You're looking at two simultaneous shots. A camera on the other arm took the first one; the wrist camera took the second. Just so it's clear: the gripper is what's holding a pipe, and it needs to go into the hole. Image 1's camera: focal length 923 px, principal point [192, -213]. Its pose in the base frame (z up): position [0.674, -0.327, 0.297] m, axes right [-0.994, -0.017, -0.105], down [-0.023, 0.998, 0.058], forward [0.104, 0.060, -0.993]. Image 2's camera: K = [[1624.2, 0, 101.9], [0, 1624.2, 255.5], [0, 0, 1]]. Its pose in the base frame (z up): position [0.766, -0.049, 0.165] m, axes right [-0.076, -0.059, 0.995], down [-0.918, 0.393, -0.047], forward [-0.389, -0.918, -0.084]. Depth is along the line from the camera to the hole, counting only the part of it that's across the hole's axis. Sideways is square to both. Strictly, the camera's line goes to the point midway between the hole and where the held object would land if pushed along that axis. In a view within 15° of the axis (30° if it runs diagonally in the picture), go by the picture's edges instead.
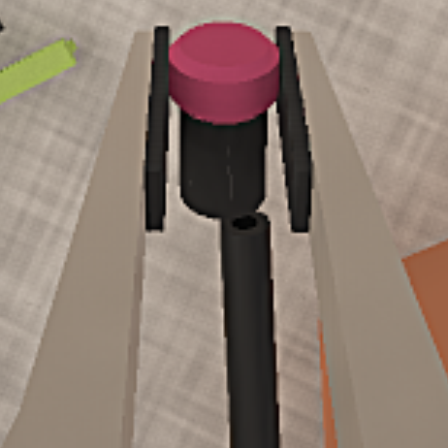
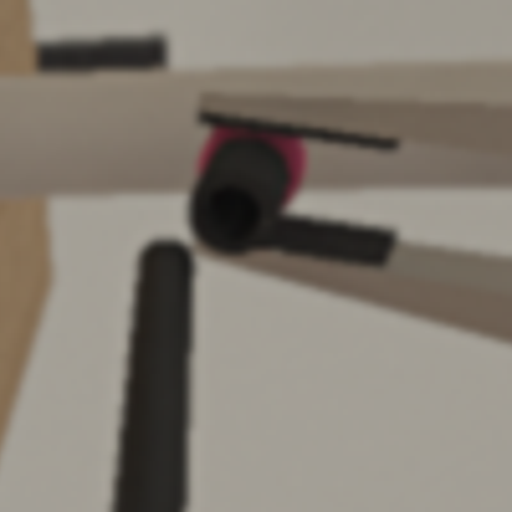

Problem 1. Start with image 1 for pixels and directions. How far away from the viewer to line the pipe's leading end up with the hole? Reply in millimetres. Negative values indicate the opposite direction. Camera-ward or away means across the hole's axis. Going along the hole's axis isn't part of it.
-7.0
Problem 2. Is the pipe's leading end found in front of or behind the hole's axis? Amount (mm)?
Behind, 7.0 mm
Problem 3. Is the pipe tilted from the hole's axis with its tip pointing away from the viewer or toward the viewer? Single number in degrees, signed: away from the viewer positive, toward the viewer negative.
10
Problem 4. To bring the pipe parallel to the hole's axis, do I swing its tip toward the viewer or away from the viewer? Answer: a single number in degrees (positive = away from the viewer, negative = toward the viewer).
-10
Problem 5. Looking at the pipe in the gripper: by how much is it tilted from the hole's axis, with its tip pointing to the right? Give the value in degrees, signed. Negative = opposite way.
-3
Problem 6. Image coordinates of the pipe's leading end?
[244, 222]
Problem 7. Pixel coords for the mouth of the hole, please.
[222, 190]
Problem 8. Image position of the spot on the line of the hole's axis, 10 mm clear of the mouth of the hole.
[222, 248]
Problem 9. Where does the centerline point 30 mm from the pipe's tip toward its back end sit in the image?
[253, 403]
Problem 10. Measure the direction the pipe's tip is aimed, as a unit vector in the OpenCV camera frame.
[-0.05, -1.00, -0.07]
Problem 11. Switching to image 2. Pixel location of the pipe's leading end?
[166, 263]
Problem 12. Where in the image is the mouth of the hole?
[231, 214]
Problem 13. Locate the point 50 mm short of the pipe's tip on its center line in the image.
[151, 477]
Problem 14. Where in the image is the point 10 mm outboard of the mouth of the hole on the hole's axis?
[219, 242]
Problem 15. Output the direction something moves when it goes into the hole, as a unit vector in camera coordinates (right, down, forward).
[0.23, -0.40, 0.89]
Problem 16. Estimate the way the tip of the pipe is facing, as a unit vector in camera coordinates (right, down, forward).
[0.07, -0.45, 0.89]
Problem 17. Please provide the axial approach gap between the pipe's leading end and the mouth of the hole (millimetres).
10.9 mm
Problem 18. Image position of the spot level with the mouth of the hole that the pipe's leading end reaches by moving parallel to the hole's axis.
[181, 232]
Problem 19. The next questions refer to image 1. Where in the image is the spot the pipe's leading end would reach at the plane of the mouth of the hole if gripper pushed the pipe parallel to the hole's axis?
[245, 161]
